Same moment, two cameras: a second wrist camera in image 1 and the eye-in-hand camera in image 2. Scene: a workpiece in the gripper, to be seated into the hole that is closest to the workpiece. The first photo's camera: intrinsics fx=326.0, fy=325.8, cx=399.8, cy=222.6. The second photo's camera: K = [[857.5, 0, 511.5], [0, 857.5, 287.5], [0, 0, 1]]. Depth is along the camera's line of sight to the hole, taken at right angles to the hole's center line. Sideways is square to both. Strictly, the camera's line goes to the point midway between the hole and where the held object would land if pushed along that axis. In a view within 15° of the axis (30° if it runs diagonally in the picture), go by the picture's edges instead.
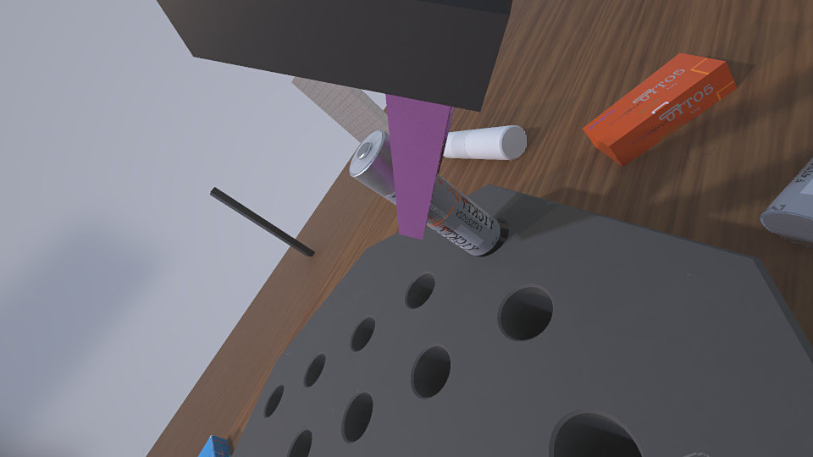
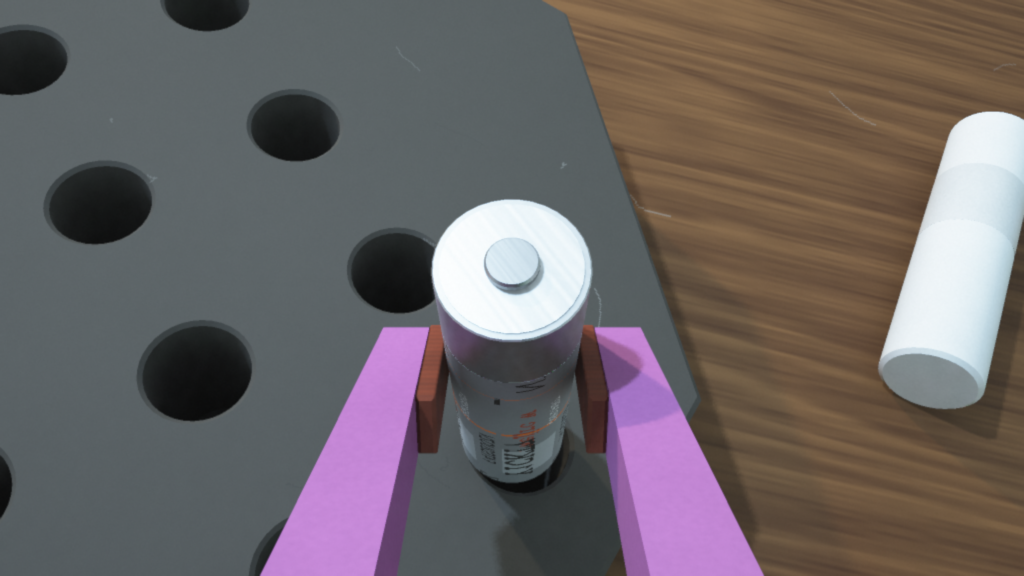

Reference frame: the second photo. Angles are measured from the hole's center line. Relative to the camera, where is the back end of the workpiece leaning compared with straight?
Toward the camera
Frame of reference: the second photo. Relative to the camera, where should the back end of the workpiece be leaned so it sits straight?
Away from the camera
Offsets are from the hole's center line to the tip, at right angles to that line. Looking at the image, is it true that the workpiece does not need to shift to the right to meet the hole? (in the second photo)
No
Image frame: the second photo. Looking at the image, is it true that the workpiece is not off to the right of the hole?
Yes
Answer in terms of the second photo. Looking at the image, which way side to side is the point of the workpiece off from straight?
Right
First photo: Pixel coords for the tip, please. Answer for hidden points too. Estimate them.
[482, 236]
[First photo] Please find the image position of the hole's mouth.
[488, 237]
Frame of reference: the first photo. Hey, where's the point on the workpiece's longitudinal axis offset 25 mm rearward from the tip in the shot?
[444, 209]
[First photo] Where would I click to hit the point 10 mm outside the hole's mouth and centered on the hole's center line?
[474, 224]
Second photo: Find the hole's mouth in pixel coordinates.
[520, 441]
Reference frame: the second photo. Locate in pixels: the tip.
[512, 432]
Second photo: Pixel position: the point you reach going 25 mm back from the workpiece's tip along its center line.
[512, 386]
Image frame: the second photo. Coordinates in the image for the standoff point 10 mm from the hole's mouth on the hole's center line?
[529, 421]
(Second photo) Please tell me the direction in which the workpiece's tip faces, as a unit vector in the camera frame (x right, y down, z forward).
[0.00, 0.44, 0.90]
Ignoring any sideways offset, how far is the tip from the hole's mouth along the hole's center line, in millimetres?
3.8 mm
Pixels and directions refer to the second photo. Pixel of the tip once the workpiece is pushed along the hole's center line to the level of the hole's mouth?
[508, 440]
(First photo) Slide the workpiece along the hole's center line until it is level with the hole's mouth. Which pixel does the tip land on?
[487, 241]
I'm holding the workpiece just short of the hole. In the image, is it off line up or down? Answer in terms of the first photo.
down
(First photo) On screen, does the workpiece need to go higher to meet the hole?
Yes
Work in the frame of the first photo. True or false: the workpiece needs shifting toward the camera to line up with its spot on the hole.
False
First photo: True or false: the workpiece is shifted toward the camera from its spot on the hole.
True
